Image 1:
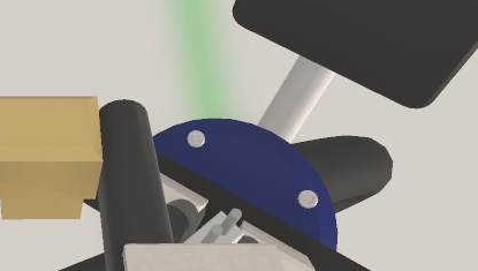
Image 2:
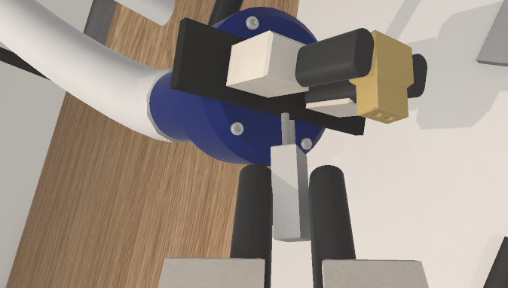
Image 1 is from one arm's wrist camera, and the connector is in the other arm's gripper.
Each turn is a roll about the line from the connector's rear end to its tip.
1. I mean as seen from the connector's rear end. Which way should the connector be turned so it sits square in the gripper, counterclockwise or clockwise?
clockwise
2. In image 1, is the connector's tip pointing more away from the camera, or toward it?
toward
